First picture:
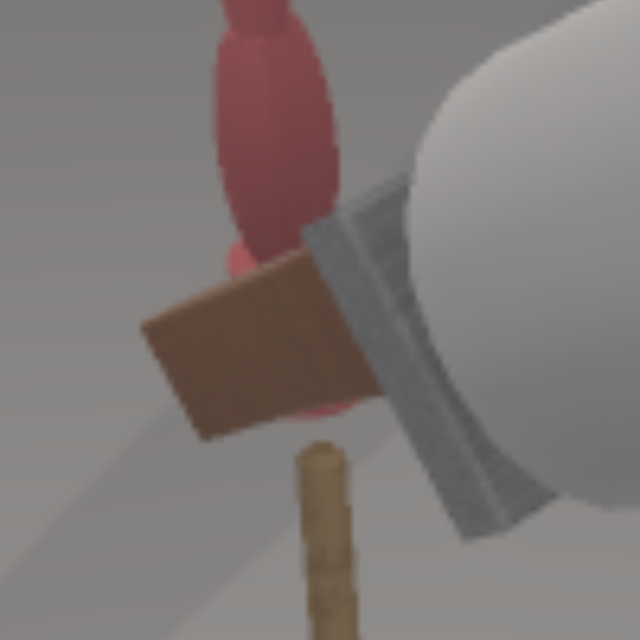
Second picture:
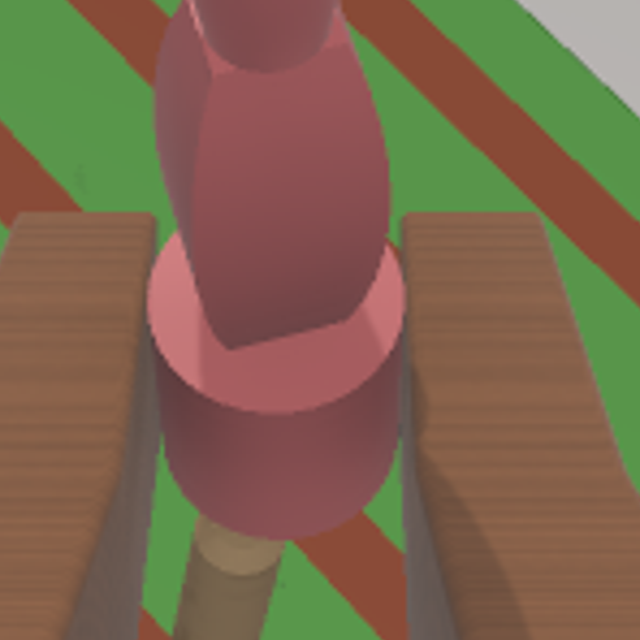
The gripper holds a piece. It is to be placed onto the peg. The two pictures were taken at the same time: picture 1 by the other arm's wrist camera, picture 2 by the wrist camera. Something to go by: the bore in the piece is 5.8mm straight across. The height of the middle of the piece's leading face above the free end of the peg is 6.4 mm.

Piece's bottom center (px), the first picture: [311, 383]
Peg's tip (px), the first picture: [320, 448]
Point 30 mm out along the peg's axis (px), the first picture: [299, 181]
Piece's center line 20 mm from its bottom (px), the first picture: [288, 220]
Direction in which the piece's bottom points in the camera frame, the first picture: [0.04, 0.74, 0.67]
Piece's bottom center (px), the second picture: [280, 434]
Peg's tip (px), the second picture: [242, 524]
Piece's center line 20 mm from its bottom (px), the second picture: [274, 260]
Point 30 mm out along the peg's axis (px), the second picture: [313, 224]
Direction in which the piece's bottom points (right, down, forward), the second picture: [0.00, 0.51, 0.86]
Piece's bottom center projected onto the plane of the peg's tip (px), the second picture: [266, 491]
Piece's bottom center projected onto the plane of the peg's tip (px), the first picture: [316, 437]

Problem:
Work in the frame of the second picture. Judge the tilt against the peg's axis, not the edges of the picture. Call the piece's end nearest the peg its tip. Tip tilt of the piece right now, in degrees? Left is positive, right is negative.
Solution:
-7°

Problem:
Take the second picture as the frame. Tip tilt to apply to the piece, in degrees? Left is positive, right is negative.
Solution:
+7°

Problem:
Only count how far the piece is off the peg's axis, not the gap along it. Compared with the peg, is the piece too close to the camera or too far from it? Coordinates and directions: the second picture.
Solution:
Too far

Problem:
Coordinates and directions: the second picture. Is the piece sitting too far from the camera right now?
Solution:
Yes

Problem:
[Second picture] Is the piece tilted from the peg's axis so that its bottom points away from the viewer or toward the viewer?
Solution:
Away

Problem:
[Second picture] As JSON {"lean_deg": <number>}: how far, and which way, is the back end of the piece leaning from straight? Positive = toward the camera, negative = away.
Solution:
{"lean_deg": 7}
